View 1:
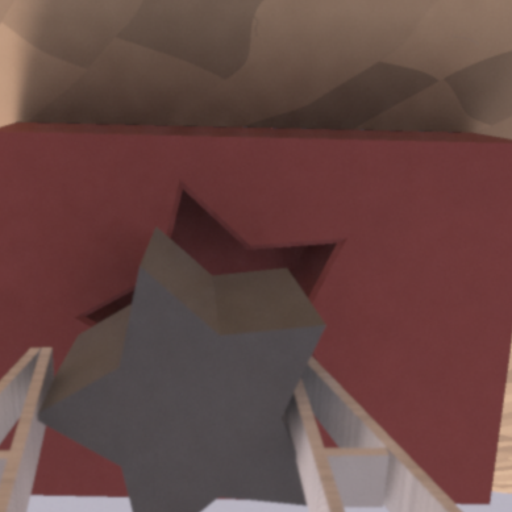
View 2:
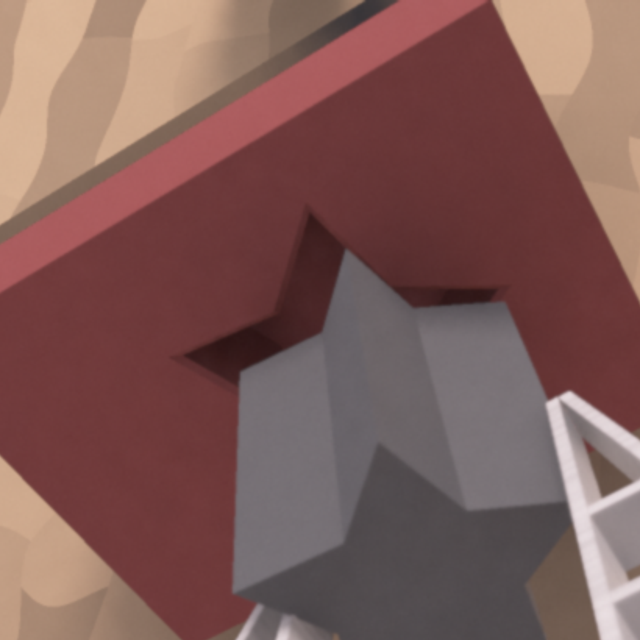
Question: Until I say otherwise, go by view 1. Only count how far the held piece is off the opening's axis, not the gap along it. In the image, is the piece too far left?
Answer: Yes

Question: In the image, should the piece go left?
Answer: No

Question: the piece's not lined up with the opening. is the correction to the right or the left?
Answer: to the right

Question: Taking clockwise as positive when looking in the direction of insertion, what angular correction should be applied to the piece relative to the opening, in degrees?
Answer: 2°

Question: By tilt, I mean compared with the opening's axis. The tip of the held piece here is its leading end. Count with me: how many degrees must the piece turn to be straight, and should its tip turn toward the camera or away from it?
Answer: 4 degrees, toward the camera.

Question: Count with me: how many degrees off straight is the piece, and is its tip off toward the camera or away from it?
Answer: 4 degrees, away from the camera.

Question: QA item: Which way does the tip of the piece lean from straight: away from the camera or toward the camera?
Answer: The tip leans 4° away from the camera.
